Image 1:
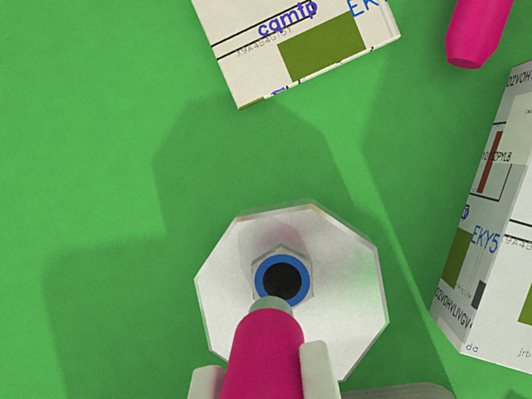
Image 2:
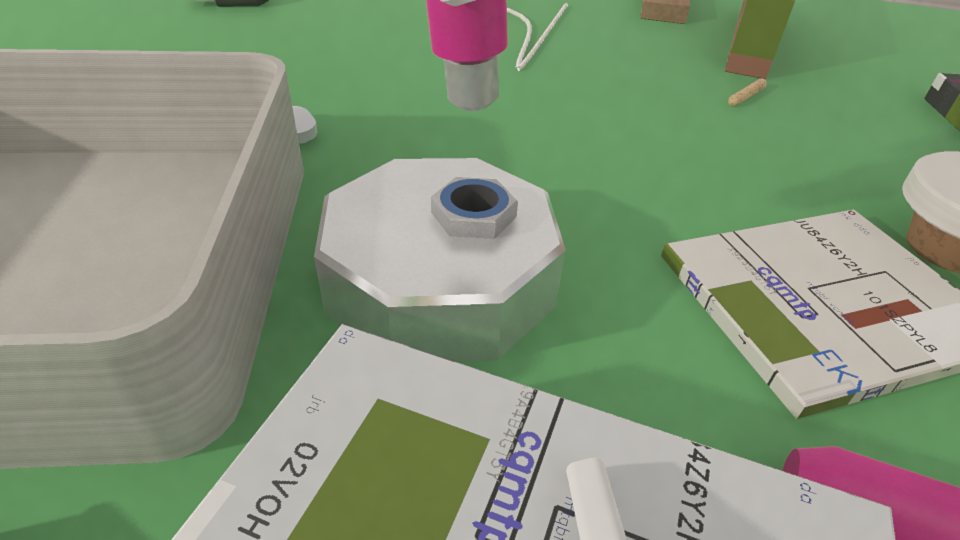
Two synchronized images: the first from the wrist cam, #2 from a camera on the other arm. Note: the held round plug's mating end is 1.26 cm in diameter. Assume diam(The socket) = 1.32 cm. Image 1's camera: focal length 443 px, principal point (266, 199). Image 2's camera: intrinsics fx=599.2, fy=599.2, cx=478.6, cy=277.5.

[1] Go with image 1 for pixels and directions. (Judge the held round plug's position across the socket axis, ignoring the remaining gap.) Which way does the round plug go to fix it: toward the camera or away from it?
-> Toward the camera, 2 mm.

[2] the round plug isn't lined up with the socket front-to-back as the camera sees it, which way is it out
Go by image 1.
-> back, away from the camera

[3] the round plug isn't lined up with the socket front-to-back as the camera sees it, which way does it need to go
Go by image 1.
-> forward, toward the camera

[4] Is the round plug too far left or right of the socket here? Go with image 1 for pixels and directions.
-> left

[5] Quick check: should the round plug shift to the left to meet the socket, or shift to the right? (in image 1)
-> It should shift to the right.

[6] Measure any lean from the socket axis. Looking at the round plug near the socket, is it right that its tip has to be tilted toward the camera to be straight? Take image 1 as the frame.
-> No

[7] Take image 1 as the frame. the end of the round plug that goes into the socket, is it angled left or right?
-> left

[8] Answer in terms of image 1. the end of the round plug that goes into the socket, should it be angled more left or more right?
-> right
